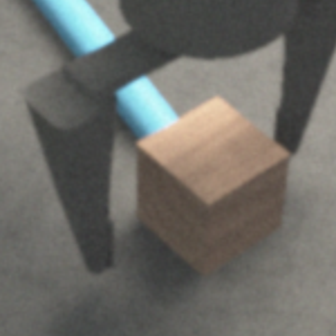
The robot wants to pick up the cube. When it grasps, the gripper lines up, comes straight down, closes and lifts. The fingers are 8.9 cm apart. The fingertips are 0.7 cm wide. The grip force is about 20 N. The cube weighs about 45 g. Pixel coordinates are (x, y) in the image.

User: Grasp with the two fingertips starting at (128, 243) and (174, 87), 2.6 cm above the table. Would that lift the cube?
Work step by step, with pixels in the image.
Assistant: Way in: clear.
The fingers overlap it by 1.7 cm from their tips.
They meet a corner or a slope.
That's too steep for friction to hold.
Answer: No.
